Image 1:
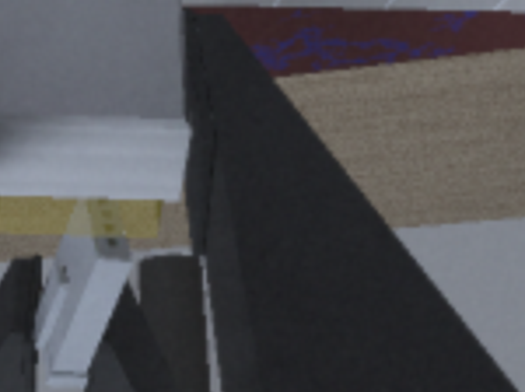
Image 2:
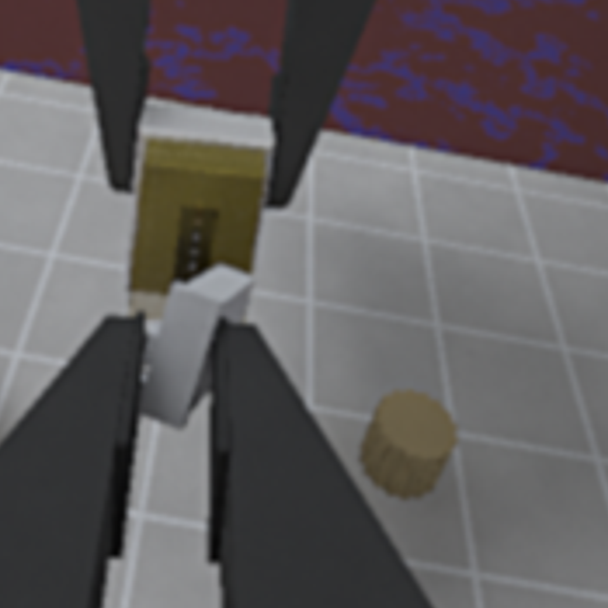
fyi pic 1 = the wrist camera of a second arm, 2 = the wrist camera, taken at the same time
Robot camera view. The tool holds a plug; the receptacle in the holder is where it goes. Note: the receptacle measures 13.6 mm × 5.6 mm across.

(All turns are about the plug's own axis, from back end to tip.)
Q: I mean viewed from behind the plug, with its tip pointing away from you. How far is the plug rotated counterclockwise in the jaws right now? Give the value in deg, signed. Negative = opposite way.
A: -13
